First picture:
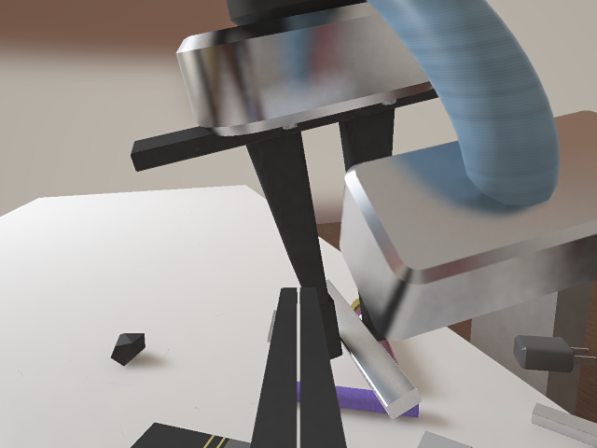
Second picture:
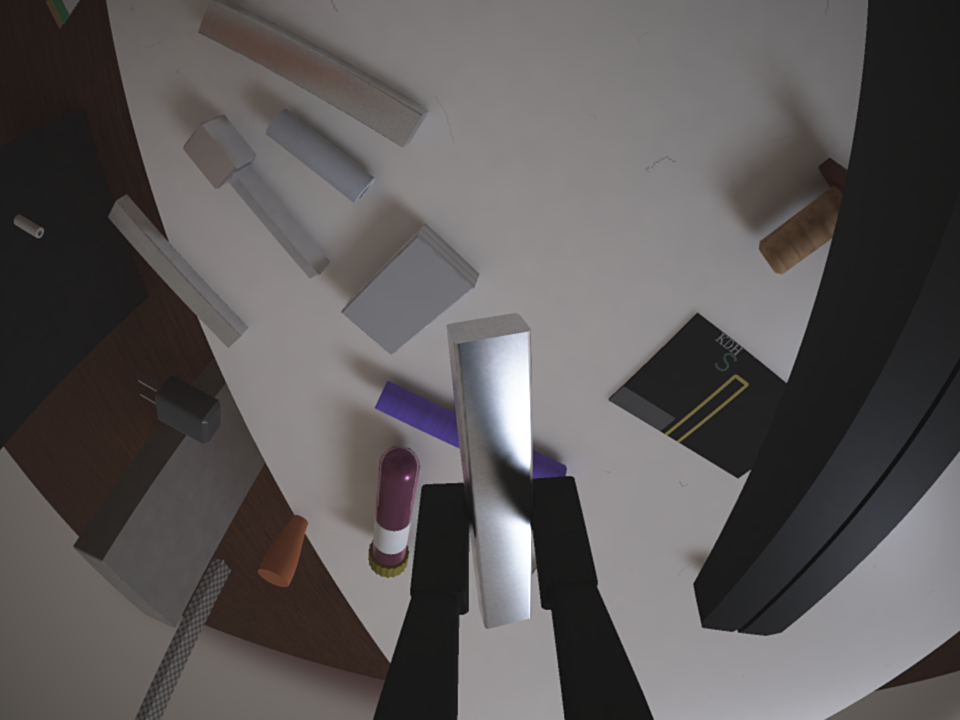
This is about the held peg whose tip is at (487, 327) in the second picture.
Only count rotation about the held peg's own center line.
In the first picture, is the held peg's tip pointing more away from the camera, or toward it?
toward
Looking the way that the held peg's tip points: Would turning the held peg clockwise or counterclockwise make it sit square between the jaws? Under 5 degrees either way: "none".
counterclockwise
